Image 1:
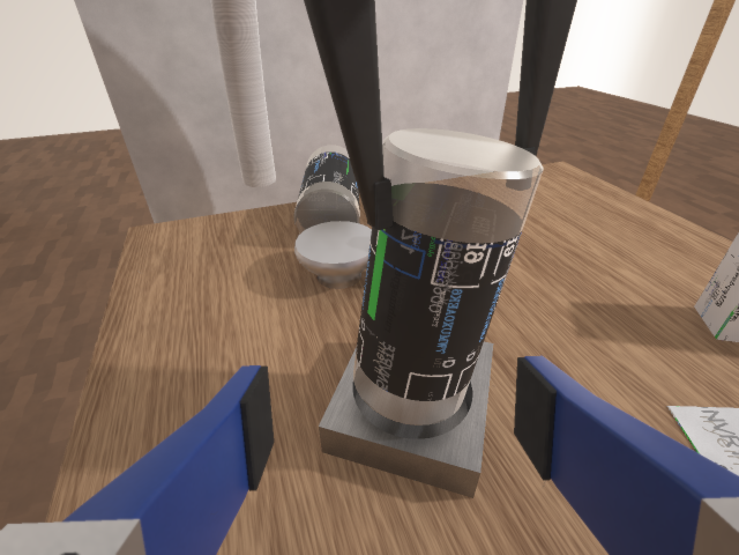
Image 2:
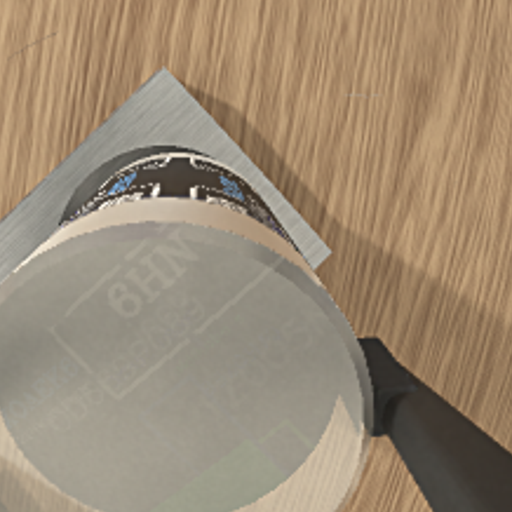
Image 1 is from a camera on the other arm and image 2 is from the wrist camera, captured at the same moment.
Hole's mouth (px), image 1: (411, 384)
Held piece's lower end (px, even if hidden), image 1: (408, 380)
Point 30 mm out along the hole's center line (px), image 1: (414, 349)
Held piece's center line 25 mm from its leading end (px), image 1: (415, 348)
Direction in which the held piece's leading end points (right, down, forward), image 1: [-0.11, 0.84, 0.53]
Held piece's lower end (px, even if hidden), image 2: (177, 251)
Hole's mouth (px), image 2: (161, 251)
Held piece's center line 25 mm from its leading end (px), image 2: (175, 269)
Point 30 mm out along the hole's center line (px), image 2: (172, 273)
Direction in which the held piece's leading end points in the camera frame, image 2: [0.14, -0.10, 0.99]
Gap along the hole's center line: 8.1 mm
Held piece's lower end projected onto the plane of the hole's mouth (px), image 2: (174, 246)
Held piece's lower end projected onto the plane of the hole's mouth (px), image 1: (407, 389)
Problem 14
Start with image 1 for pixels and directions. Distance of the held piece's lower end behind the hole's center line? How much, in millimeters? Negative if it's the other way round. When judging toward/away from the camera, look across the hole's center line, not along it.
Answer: -3.8
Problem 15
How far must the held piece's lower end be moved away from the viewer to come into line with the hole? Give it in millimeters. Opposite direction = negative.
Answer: 3.8
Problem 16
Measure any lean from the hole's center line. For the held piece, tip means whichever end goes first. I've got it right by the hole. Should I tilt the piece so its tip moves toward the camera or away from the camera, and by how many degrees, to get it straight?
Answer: Tip away from the camera, 5°
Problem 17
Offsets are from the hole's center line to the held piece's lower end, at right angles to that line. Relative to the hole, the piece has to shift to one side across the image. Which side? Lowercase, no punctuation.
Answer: right
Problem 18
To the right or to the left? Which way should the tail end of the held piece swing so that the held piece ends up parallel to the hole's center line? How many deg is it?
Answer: 7 degrees left
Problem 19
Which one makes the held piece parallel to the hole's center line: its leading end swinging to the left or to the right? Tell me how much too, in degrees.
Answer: 7 degrees right
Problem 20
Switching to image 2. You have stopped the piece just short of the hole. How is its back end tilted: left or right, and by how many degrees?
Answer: Left, 8°
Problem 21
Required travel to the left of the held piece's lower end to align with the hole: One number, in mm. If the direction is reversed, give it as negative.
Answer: 4.2
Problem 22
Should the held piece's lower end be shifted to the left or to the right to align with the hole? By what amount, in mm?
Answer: 4.2 mm left
